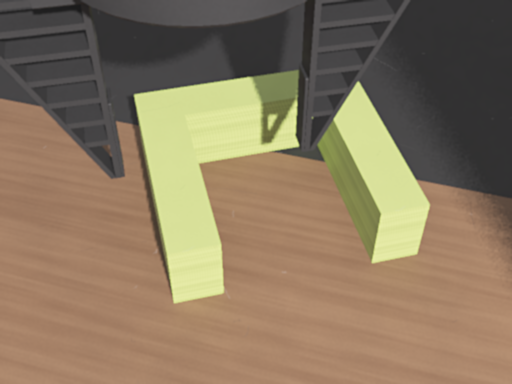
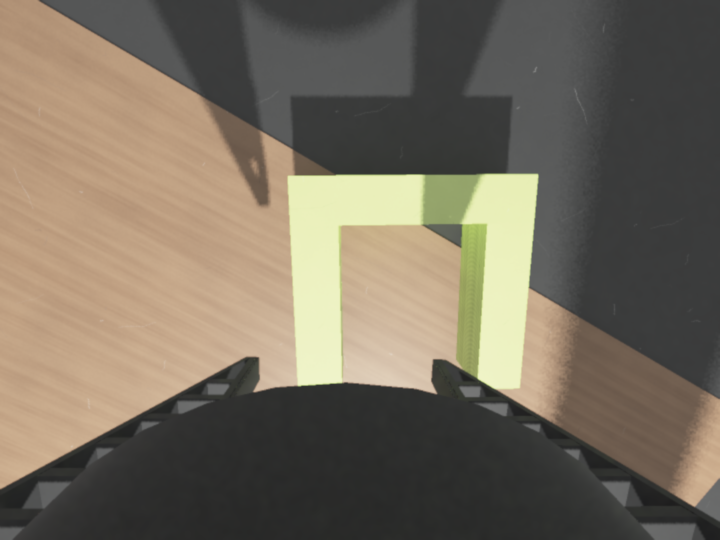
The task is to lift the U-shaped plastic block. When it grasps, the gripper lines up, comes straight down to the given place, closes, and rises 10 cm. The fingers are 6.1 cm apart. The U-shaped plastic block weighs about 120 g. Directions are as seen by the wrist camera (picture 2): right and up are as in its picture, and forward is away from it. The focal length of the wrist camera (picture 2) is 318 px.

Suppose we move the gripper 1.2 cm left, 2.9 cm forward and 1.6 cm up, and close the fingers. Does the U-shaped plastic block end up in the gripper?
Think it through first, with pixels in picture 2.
Open fingertips: (252, 313) and (389, 315)
Their height above the table: 1.8 cm
Way in: clear.
The fingers overlap it by 1.0 cm from their tips.
Width at the pads: 1.8 cm
Once gripped, the pads press on it head-on.
Weight: about 120 g
Center of mass: (406, 263), 4.5 cm horizontally from the middle of where it's gripped
The pads can hold that.
Answer: Yes
